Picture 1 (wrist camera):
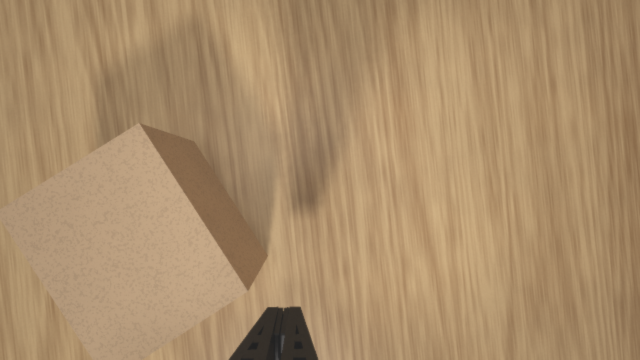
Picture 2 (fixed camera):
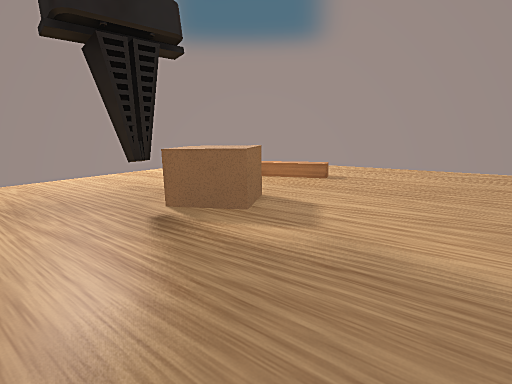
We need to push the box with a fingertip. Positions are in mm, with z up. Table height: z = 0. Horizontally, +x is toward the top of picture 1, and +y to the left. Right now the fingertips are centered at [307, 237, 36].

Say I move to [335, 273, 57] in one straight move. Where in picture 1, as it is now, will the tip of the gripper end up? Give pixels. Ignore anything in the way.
[155, 263]

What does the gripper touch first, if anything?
The box
